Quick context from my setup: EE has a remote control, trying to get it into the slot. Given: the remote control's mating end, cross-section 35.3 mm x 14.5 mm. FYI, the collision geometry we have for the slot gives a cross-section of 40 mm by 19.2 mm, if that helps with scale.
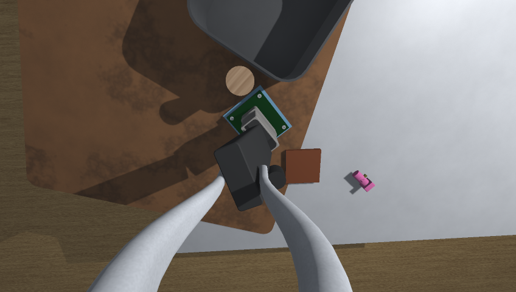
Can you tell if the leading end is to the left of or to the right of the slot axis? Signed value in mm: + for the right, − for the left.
-1
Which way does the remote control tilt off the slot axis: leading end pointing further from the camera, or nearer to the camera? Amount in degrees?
9° further
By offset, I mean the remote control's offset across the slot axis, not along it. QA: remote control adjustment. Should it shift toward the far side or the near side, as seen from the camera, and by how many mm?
Near side, 2 mm
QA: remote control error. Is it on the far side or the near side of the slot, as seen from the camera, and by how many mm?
Far side, 2 mm
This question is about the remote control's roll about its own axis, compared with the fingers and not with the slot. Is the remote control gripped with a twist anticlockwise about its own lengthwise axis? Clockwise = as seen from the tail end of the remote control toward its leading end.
Yes
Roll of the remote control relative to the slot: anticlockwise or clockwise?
Clockwise
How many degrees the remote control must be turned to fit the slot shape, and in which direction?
16° counterclockwise
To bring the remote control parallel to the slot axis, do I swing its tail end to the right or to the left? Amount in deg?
6° right
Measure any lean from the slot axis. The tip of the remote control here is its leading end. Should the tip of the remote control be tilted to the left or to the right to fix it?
The tip should be tilted to the left.
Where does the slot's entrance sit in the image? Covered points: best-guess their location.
(260, 137)
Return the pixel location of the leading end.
(260, 141)
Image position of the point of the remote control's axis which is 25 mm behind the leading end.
(257, 145)
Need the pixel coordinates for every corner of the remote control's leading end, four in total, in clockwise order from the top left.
(248, 129), (259, 124), (271, 153), (260, 158)
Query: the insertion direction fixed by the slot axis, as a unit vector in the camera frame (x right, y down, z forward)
[-0.02, -0.31, 0.95]
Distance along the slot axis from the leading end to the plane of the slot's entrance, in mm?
Hard to tell at this size: probably 0 to 14 mm. A closer look would settle it.
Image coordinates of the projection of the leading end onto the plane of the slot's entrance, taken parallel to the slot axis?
(259, 139)
